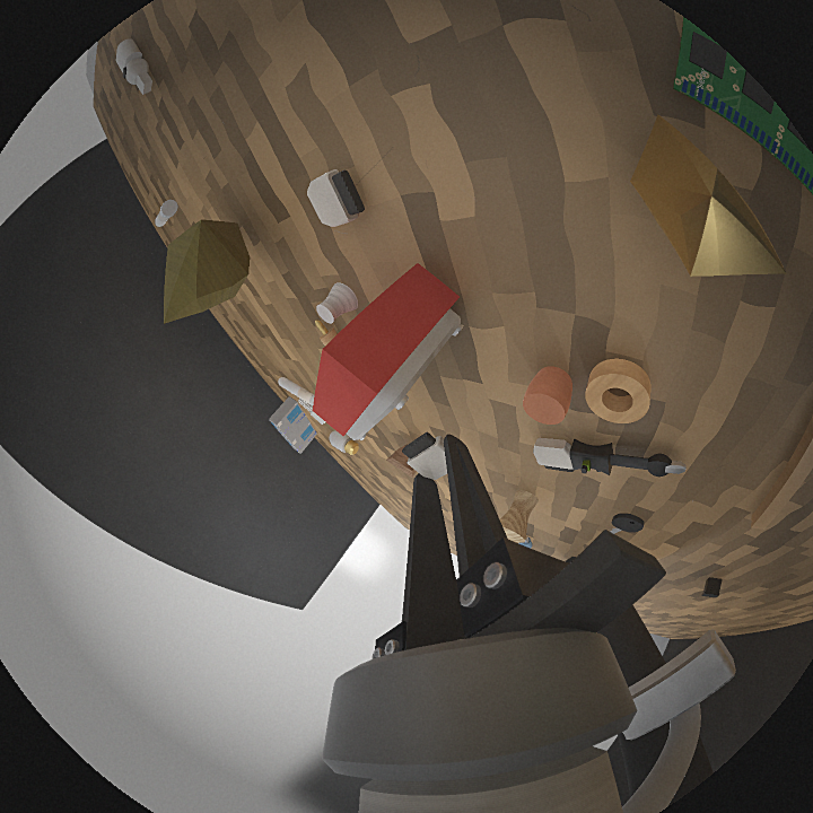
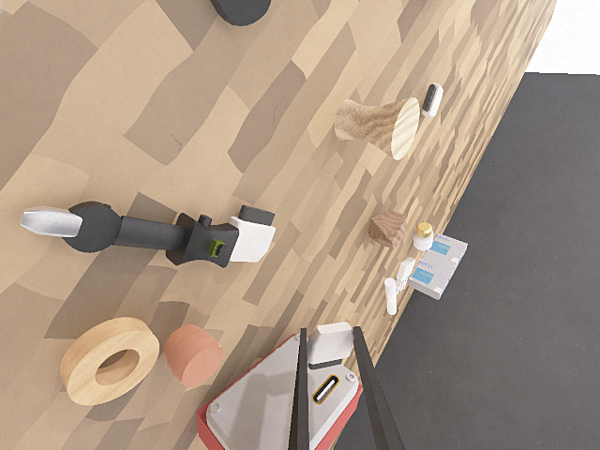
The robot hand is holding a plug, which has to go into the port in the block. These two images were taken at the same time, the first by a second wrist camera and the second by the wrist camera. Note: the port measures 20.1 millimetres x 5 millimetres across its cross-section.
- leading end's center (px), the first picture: [414, 442]
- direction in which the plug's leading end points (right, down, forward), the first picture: [-0.73, -0.66, -0.21]
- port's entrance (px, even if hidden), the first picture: [376, 419]
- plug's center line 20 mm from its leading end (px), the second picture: [332, 334]
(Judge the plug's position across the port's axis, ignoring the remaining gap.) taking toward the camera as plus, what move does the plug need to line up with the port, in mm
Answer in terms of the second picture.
-2.1 mm
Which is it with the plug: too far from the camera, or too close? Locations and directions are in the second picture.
Too close to the camera, 2.1 mm.
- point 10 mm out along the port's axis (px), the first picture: [391, 431]
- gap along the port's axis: 21.7 mm
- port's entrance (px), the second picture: [326, 388]
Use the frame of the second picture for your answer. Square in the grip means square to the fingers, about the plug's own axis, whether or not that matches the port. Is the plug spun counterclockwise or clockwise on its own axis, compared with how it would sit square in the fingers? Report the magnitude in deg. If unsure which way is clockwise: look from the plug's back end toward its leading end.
counterclockwise, 21.9°
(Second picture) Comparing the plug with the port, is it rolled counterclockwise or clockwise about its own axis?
clockwise
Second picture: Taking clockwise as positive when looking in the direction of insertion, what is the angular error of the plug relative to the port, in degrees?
27.8°
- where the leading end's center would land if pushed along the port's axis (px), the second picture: [320, 390]
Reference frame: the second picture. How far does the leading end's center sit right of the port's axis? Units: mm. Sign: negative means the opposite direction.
-3.1
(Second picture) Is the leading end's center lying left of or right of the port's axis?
left
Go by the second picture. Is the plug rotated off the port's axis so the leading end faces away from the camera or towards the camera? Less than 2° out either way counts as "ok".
towards
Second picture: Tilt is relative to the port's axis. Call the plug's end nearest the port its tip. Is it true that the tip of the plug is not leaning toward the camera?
No
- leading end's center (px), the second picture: [325, 364]
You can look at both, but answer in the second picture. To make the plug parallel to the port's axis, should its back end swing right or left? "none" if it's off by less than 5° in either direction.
none
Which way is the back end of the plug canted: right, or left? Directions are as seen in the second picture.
It's canted right.
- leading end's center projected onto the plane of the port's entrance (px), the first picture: [380, 414]
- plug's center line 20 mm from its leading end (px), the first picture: [441, 465]
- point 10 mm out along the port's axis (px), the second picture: [328, 376]
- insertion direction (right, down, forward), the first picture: [-0.77, -0.63, -0.10]
